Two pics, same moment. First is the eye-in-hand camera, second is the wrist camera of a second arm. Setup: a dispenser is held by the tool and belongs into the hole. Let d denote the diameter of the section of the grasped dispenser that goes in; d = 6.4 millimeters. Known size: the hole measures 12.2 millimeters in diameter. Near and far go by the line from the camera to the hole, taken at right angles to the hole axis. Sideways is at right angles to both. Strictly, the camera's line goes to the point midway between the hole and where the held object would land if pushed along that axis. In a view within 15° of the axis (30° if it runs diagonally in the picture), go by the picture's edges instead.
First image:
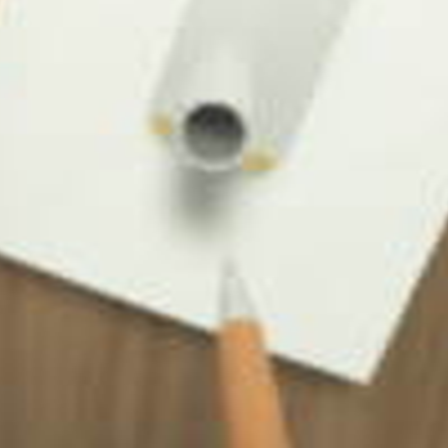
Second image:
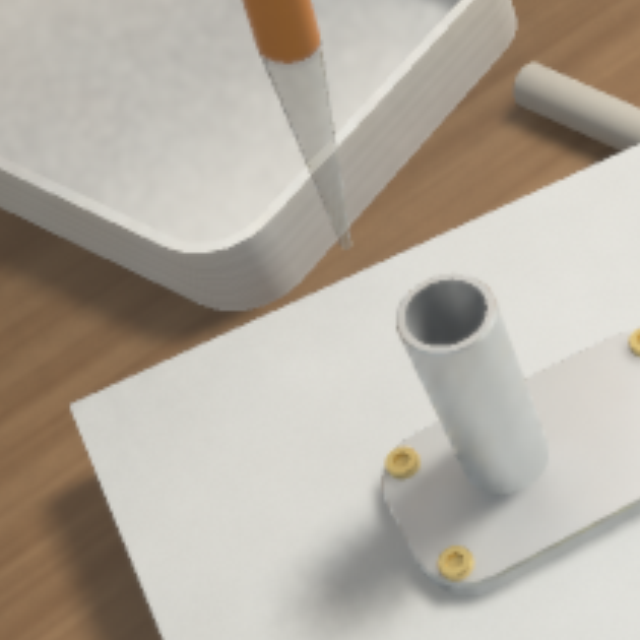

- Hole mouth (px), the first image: (213, 133)
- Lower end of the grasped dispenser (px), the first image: (227, 255)
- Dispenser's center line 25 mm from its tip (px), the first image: (236, 313)
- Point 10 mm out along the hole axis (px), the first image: (210, 151)
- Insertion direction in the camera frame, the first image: [-0.03, -0.31, 0.95]
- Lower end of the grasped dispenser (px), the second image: (346, 245)
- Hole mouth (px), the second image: (445, 312)
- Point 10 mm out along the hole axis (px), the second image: (428, 271)
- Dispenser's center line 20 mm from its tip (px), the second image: (315, 136)
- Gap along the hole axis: 30.2 mm
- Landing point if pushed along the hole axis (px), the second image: (409, 376)
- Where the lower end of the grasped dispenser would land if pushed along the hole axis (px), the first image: (234, 190)
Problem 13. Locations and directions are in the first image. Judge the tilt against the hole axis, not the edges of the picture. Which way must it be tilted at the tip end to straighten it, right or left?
right
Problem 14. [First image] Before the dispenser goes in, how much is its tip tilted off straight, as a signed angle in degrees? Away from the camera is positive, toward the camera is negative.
+5°
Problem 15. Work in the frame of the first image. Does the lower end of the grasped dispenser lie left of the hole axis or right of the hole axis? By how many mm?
5.4 mm right
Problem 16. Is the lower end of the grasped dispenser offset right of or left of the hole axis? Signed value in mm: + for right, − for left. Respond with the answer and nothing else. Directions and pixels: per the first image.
5.4
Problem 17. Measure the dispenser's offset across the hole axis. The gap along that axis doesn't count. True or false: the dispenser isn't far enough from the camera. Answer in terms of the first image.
False
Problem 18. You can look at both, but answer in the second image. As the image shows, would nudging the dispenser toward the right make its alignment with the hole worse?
No
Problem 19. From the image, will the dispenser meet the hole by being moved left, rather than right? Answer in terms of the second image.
No
